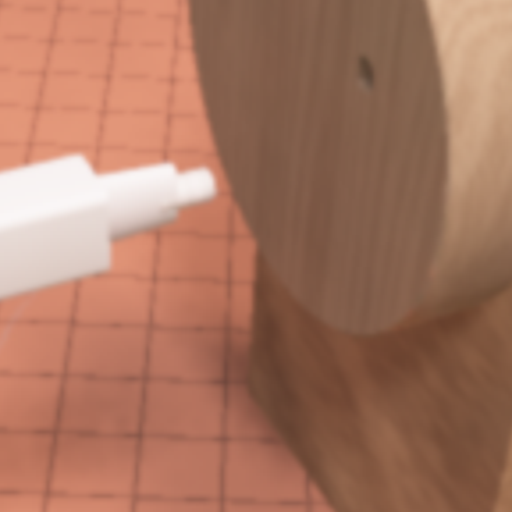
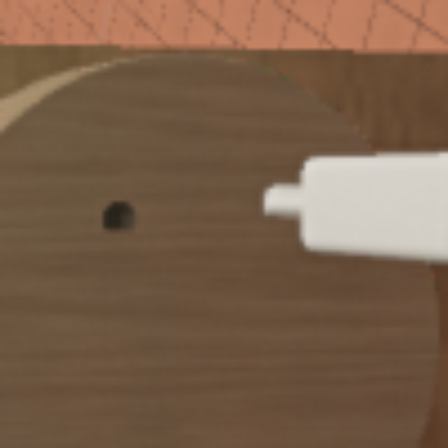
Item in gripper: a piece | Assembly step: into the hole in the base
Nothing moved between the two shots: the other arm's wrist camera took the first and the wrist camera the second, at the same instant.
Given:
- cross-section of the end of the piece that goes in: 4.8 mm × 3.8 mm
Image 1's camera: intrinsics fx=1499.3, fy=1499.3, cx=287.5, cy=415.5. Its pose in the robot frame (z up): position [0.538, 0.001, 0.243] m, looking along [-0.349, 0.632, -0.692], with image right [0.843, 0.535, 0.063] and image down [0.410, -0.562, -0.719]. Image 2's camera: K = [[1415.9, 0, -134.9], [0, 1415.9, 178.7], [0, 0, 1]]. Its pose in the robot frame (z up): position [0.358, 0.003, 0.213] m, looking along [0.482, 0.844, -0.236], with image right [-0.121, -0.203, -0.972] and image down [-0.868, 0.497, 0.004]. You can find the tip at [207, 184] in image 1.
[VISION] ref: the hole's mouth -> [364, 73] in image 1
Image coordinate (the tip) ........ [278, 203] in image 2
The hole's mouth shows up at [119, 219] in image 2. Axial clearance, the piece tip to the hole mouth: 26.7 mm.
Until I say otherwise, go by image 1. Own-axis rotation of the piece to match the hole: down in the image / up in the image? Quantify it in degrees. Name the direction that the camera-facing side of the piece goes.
Unclear from this view: somewhere between 20 degrees up and 14 degrees down. A closer look or another angle would help.
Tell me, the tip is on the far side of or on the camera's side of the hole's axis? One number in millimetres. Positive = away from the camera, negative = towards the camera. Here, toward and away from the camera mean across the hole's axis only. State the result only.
4.4
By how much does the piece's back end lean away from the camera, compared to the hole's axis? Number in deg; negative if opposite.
0
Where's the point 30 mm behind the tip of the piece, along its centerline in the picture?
[10, 234]
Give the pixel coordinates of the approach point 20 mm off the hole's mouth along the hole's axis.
[243, 101]
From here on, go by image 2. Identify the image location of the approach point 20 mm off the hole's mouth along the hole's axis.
[180, 222]
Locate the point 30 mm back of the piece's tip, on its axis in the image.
[419, 206]
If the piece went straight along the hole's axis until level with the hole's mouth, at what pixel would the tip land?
[186, 201]
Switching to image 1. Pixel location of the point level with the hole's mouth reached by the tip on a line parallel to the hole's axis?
[366, 144]
